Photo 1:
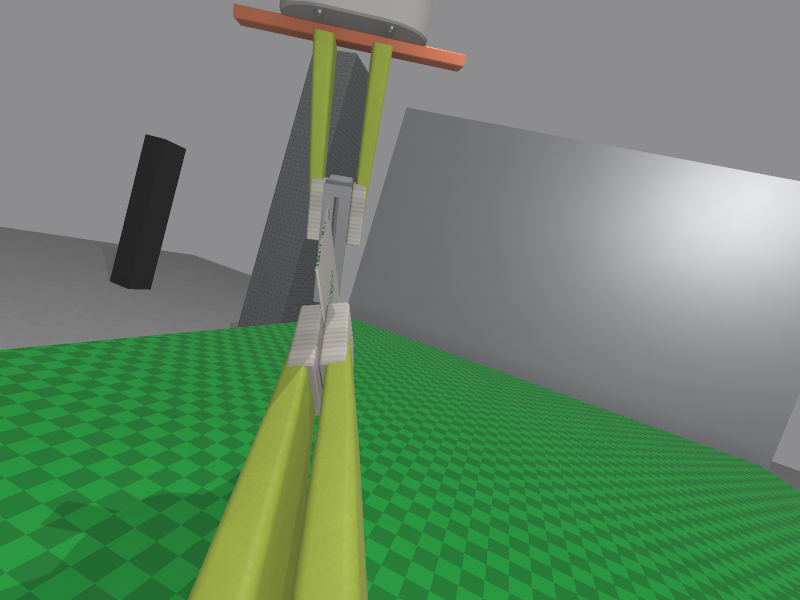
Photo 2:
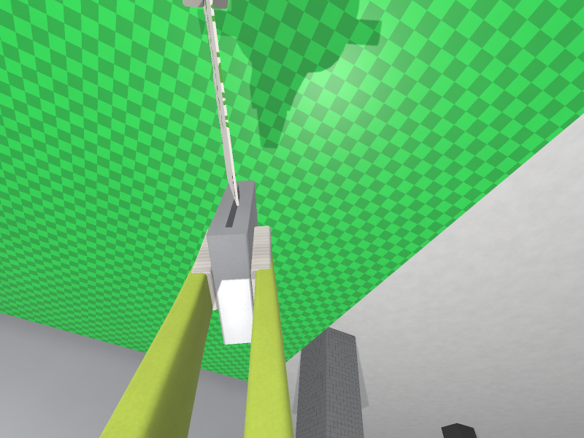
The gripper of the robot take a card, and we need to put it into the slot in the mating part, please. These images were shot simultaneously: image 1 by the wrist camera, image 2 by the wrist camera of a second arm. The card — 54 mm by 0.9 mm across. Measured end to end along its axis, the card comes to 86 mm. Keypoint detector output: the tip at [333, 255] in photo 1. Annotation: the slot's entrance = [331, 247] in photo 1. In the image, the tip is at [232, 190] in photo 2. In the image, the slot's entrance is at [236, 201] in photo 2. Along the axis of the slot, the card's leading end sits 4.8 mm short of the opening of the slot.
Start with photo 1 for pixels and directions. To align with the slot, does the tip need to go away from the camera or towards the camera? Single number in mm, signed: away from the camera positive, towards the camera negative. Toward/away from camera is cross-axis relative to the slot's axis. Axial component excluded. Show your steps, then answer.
Photo 1: tip at [333, 255], slot at [331, 247]
Photo 2: tip at [232, 190], slot at [236, 201]
Let g be the gap along the axis, d the offset away from photo 1's camera, and s the offset to the right in photo 1
s ≈ 1.9 mm
In photo 1 it looks 3.7 mm out along the axis: 0.27 g + 0.96 d - 0.02 s = 3.7
In photo 2 it looks 5.5 mm out along the axis: 0.94 g + 0.34 d + 0.09 s = 5.5
Solving: g = 4.7 mm, d = 2.6 mm
Final answer: -2.6

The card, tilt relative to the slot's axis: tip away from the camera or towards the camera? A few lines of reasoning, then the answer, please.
If it were straight, the card would be seen about 16° from end-on
It's seen about 21° from end-on
Its tail end leans 21 - 16 = 5° away from the camera, so its tip points towards the camera
Final answer: towards

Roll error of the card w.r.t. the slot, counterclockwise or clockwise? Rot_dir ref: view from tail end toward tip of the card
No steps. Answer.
counterclockwise

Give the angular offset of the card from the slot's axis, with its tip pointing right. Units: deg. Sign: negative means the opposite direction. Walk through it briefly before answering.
Tip at [333, 255]
50 mm back along its center line: [330, 295]
If it were straight, that would be at [327, 287]
The difference has a component of 5.0 px right
At about 2.35 px/mm, that's 5.0 / 2.35 = 2.1 mm
Its tail end leans asin(2.1 / 50) = 2° that way, so its tip points left
Final answer: -2

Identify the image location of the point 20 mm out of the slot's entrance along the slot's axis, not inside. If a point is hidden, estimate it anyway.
[329, 257]

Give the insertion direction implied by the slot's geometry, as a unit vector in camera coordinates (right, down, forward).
[-0.10, -0.39, 0.92]

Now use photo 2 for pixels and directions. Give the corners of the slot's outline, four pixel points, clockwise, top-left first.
[238, 184], [243, 183], [232, 227], [225, 227]

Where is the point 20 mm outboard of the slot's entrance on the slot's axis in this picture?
[231, 159]

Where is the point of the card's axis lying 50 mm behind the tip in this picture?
[216, 73]

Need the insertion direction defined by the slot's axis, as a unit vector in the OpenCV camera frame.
[0.02, 0.91, 0.42]

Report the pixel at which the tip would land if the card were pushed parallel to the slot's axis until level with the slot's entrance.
[233, 199]

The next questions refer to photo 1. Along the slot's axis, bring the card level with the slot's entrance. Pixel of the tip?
[334, 252]

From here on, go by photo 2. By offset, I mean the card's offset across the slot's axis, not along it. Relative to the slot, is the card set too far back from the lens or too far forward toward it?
Too far back from the lens, 3.0 mm.
